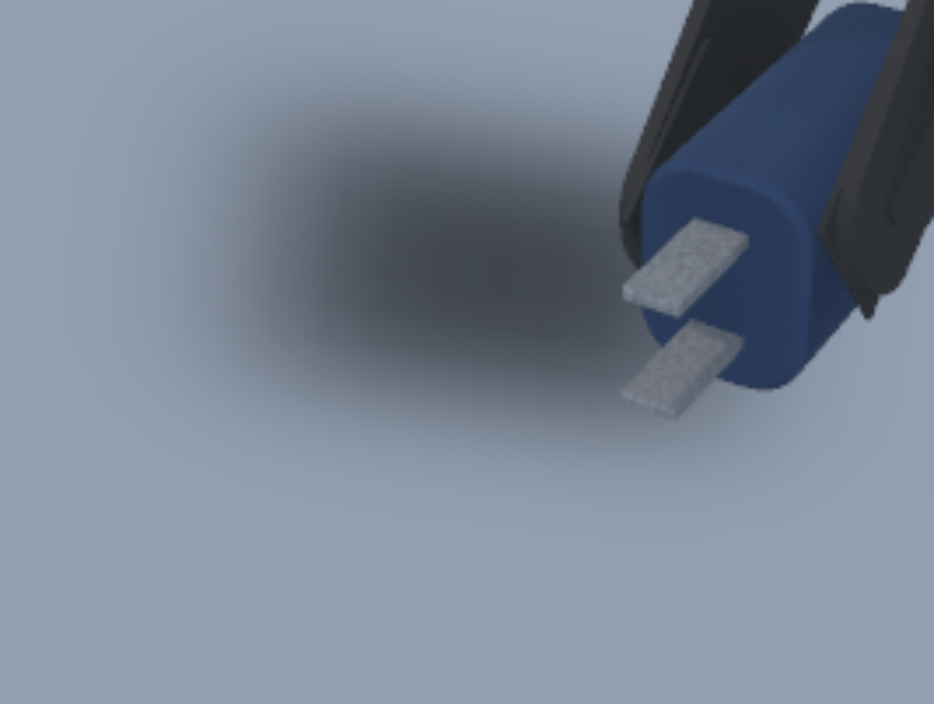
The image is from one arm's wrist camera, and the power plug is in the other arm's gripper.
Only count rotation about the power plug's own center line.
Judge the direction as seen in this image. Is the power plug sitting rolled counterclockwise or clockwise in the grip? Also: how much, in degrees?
Clockwise, 15.2°
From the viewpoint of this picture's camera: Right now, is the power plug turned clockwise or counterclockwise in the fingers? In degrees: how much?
Clockwise, 15.2°
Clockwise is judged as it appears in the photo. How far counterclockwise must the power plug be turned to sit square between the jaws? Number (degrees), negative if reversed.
15.2
